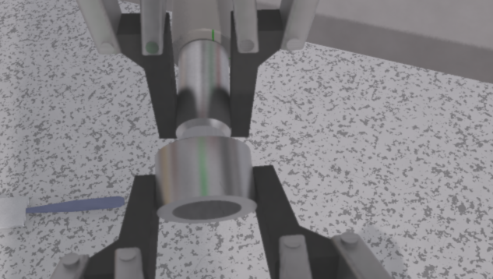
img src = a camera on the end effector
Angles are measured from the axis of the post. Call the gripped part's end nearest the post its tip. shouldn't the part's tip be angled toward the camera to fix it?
no

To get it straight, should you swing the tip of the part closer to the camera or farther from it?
farther

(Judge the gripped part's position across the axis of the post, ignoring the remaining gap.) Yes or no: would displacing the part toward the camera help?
No

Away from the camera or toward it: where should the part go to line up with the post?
Away from it

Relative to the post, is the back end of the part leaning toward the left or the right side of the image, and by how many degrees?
Toward the right side, 4 degrees

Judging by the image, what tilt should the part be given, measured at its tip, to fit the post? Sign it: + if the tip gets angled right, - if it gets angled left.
4°

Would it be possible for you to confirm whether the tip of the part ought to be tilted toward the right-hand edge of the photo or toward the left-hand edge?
It ought to be tilted toward the right-hand edge.
